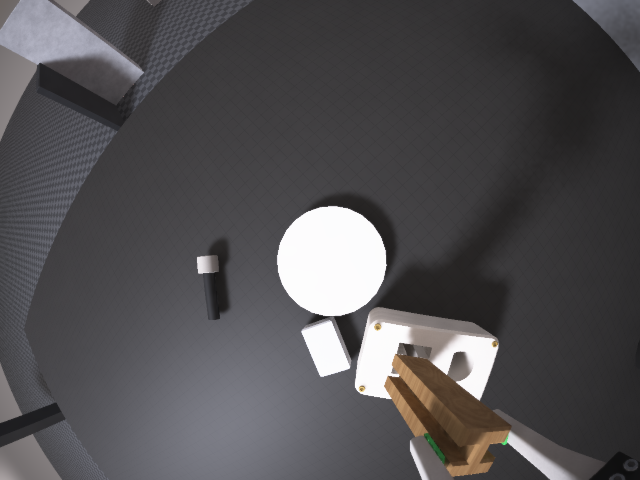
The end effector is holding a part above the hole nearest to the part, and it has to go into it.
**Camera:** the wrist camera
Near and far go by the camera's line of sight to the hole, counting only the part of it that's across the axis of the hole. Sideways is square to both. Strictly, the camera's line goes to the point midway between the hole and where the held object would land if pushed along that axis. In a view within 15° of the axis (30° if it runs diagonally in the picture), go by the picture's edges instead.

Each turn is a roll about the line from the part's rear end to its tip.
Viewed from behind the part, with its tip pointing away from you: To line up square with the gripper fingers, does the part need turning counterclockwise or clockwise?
counterclockwise
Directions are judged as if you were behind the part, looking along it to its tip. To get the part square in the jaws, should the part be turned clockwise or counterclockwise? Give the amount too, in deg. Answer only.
22° counterclockwise
